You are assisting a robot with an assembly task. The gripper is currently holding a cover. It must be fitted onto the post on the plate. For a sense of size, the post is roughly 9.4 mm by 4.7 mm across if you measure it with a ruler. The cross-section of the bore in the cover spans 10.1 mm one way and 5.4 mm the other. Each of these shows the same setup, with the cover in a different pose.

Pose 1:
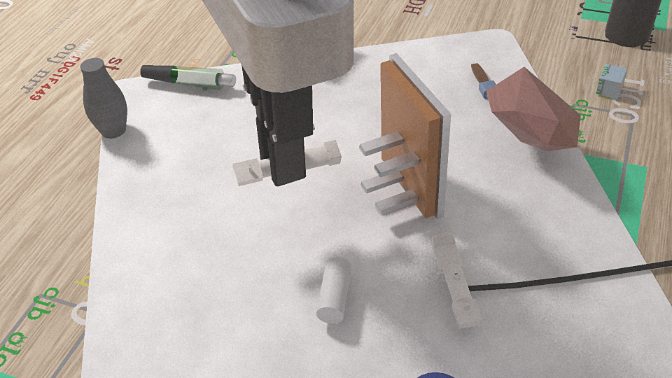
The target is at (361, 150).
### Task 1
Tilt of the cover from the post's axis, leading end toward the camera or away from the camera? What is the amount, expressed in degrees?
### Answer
toward, 2.0°
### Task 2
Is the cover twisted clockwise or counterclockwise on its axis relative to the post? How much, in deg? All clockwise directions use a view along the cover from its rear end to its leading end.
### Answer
clockwise, 18.8°
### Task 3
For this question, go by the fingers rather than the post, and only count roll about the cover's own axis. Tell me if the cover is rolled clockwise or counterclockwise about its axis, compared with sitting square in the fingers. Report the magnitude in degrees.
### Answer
clockwise, 18.1°
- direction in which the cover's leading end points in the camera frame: [0.95, -0.23, 0.23]

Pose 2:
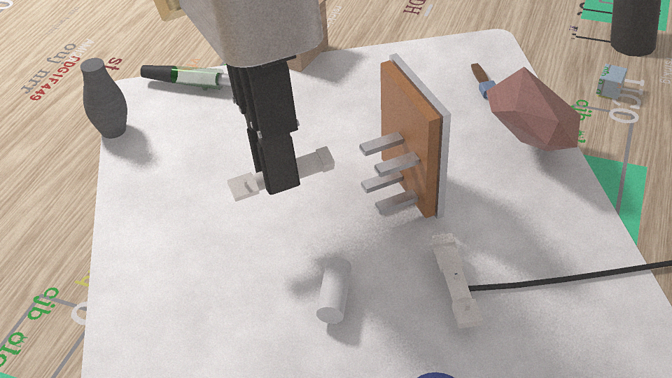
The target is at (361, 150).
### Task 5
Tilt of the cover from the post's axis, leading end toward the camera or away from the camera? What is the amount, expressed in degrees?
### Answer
0.0°
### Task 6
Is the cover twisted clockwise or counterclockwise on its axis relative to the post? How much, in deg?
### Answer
clockwise, 17.3°
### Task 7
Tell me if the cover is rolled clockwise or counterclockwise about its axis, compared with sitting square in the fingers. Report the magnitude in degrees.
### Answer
clockwise, 28.4°
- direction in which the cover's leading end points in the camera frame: [0.91, -0.32, 0.26]

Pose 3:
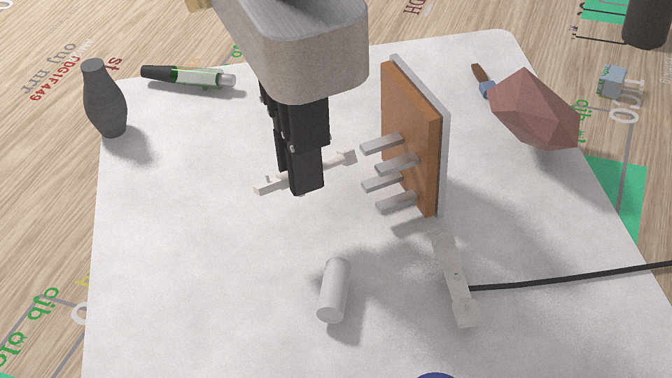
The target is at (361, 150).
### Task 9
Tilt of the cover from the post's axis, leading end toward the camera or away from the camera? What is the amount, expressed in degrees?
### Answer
away, 2.1°
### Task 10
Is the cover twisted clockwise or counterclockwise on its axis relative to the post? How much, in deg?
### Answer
counterclockwise, 31.1°
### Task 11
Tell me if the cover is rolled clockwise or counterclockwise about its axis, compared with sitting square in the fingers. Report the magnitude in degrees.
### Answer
counterclockwise, 31.1°
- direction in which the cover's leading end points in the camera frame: [0.89, -0.35, 0.29]

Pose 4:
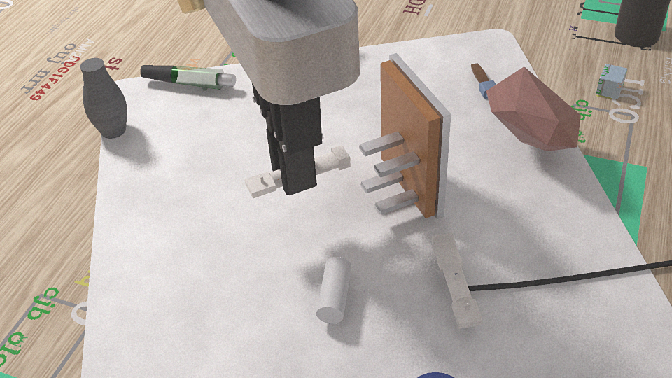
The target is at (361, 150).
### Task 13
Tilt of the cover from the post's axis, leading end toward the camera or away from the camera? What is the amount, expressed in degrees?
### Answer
0.0°
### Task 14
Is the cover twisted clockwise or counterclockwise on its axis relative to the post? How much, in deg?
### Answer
0.0°
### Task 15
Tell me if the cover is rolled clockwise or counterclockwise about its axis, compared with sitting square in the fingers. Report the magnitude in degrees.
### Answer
0.0°
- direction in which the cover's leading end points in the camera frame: [0.91, -0.32, 0.26]

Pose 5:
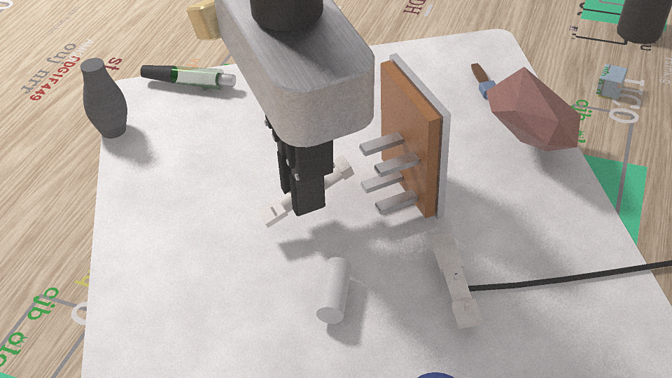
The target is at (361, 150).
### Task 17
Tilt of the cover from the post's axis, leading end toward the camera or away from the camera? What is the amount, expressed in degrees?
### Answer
toward, 9.1°
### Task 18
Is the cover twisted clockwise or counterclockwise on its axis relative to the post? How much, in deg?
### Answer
clockwise, 3.7°
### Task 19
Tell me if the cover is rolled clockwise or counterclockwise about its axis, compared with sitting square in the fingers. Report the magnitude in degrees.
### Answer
clockwise, 0.6°
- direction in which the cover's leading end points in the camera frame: [0.84, -0.54, 0.09]
